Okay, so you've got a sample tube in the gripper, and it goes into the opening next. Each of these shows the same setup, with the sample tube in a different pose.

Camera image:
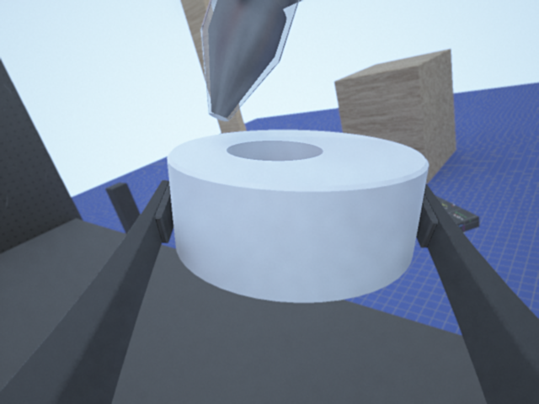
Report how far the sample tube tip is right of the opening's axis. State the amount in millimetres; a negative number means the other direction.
-13.4
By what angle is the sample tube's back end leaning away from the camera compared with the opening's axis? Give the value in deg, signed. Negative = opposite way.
20.2
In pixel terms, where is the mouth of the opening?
[274, 149]
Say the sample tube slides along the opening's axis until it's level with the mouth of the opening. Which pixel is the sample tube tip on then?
[219, 148]
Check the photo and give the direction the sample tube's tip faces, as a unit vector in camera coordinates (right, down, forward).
[-0.30, 0.95, -0.01]
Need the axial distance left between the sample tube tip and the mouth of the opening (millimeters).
7.4

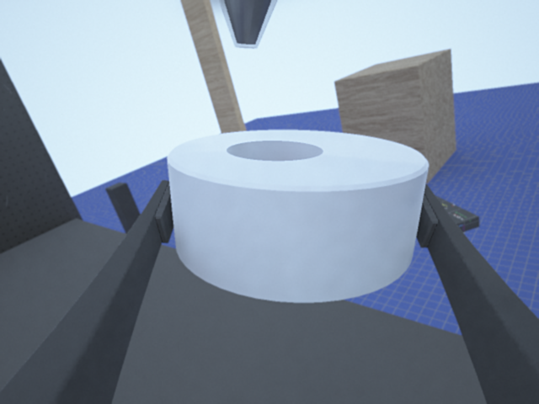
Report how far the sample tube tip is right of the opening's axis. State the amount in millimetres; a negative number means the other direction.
-6.7
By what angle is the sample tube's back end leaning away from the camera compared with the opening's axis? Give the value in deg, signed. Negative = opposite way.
0.3
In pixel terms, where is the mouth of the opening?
[274, 149]
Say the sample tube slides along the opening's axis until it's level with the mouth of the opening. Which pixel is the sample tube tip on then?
[247, 148]
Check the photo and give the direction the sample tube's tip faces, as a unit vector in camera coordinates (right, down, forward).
[-0.05, 0.94, 0.35]
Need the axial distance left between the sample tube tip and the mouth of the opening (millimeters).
22.7

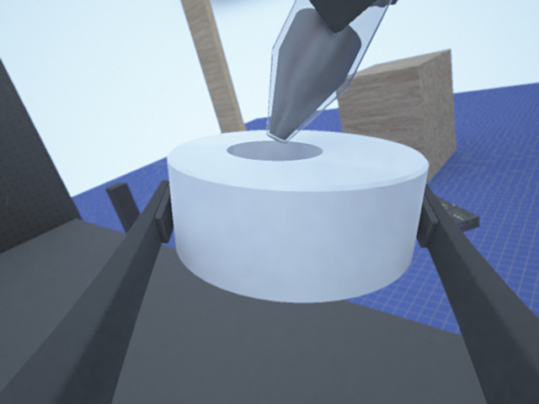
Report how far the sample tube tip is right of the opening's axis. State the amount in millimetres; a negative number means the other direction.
0.2
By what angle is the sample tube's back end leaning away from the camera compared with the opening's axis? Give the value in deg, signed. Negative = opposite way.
17.2
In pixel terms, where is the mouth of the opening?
[274, 149]
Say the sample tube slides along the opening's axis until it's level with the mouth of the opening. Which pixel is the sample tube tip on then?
[275, 151]
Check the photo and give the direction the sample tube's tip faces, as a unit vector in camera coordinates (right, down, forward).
[-0.44, 0.90, 0.06]
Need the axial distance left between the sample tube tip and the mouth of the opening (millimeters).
2.8

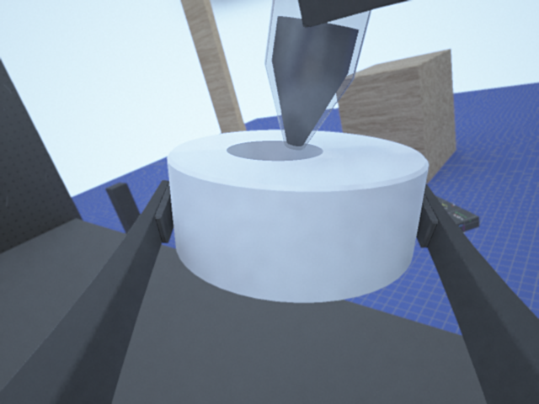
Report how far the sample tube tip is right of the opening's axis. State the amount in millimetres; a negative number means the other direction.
4.8
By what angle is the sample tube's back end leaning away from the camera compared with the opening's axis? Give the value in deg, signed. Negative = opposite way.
-9.9
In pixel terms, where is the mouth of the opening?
[274, 149]
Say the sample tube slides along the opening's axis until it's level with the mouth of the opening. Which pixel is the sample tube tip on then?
[294, 148]
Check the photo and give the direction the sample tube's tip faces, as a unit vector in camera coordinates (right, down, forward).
[-0.14, 0.85, 0.51]
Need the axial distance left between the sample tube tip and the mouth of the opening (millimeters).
0.7

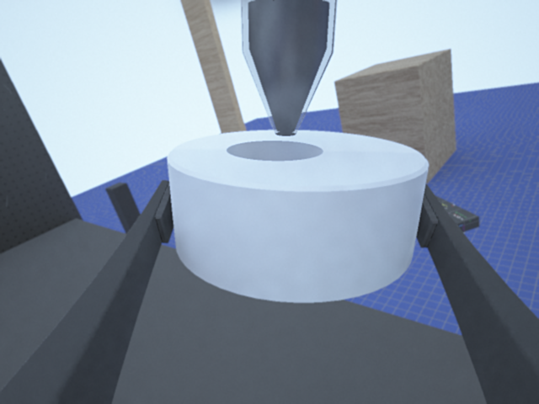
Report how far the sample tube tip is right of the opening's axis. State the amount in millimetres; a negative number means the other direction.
2.5
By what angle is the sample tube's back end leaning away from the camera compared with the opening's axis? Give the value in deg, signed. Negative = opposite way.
-3.2
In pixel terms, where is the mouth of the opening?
[274, 149]
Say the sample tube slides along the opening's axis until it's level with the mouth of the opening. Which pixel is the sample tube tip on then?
[285, 149]
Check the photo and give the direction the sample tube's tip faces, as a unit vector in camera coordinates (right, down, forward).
[0.00, 0.91, 0.40]
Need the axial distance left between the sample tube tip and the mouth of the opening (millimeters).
3.8

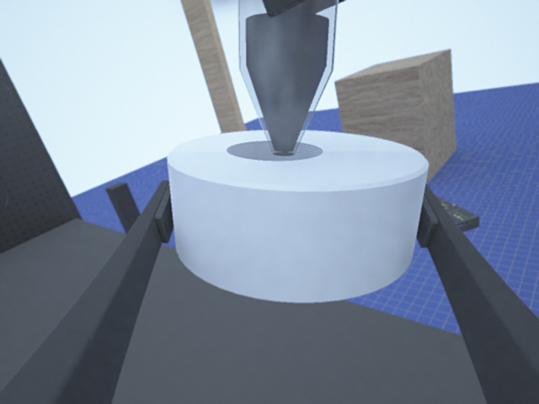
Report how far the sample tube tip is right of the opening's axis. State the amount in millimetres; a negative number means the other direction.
2.1
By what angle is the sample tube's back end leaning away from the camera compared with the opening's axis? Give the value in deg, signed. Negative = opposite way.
2.4
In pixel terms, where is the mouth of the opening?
[274, 149]
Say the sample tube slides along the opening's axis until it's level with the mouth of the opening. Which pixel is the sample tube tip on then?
[283, 155]
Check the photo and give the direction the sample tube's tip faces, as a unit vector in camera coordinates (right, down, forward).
[-0.01, 0.95, 0.31]
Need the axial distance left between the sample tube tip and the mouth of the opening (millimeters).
0.3

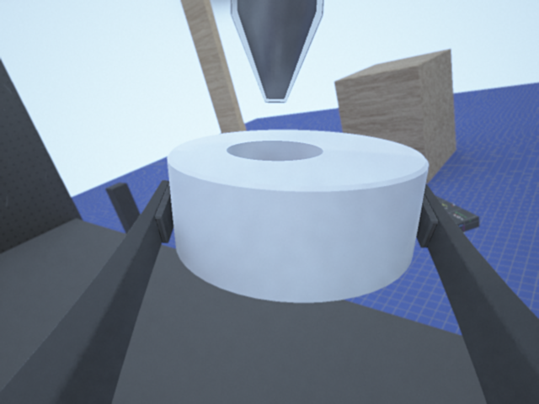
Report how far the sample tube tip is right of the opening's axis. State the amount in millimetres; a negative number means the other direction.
0.0
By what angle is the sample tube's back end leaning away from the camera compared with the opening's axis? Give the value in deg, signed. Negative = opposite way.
0.0
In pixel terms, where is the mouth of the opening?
[274, 149]
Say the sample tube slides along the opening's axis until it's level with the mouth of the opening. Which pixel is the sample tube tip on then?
[274, 149]
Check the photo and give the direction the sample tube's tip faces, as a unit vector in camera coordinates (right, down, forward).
[-0.01, 0.94, 0.35]
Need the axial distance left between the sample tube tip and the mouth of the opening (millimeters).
11.1

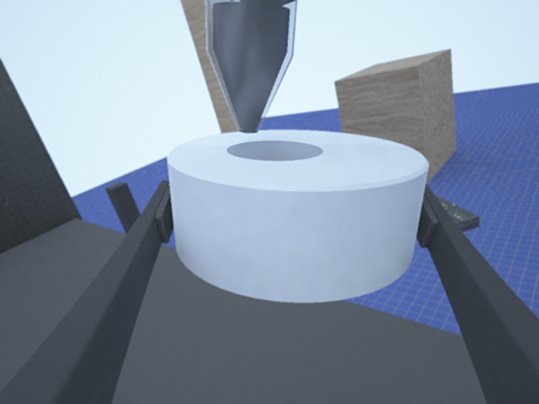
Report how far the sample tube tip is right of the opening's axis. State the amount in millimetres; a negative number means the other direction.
-6.5
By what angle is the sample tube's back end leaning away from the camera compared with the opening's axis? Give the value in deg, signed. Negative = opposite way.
-2.6
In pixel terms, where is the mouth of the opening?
[274, 149]
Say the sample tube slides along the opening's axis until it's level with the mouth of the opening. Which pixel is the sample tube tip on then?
[248, 146]
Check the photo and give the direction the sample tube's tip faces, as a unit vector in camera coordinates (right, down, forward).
[-0.05, 0.92, 0.39]
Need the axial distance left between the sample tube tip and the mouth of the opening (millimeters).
3.7
